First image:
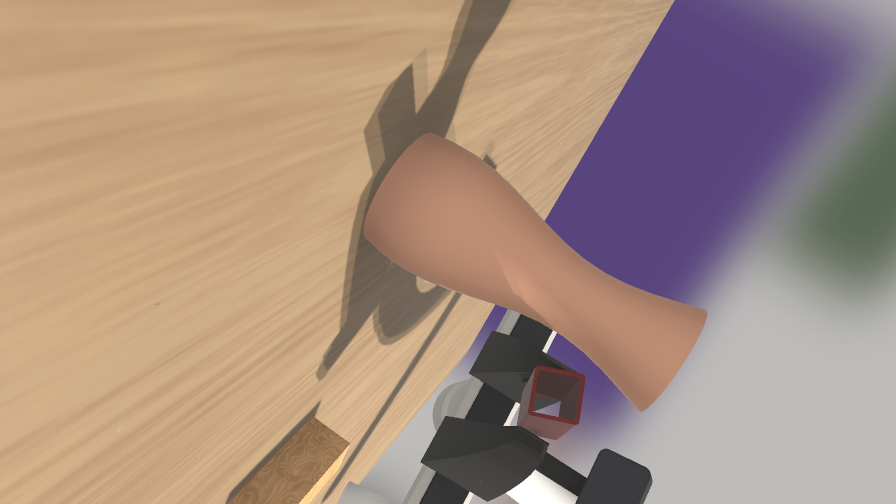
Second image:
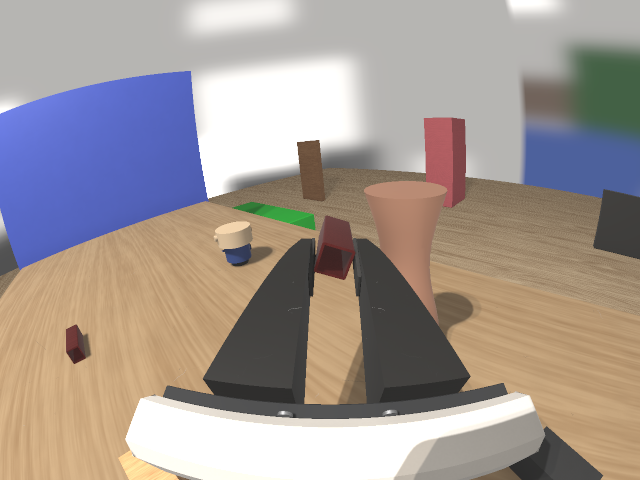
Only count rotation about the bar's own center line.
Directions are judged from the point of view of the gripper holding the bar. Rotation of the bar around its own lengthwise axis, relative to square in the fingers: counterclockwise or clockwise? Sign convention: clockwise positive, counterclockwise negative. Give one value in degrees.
17

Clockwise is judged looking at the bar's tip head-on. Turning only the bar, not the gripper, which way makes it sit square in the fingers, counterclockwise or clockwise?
Clockwise

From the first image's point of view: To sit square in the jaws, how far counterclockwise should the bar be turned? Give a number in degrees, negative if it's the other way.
-17

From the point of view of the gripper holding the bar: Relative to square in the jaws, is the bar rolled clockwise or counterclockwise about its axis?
Clockwise
